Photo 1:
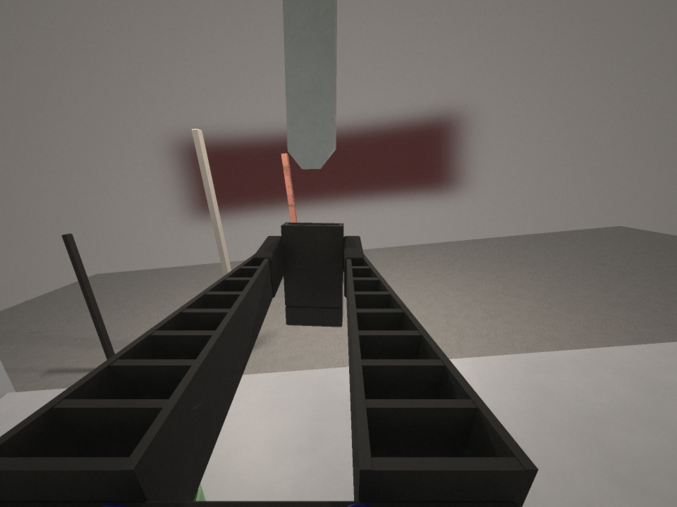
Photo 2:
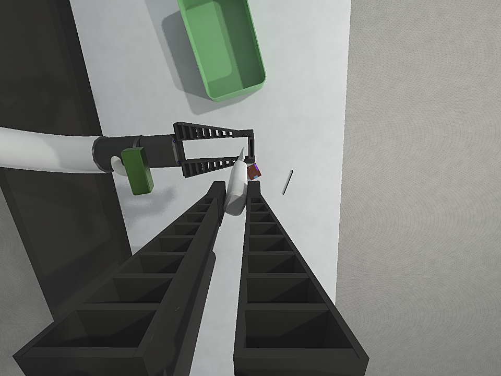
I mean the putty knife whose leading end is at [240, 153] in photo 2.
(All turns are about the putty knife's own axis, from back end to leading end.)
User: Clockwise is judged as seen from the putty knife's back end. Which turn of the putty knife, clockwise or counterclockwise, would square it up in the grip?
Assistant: Counterclockwise

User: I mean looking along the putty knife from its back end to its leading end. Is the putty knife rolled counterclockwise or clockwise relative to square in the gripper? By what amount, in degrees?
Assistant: Clockwise, 26°

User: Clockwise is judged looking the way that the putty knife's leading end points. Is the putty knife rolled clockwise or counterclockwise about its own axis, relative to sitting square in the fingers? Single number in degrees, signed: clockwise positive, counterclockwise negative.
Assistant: 26

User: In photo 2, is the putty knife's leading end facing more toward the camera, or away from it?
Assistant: Away
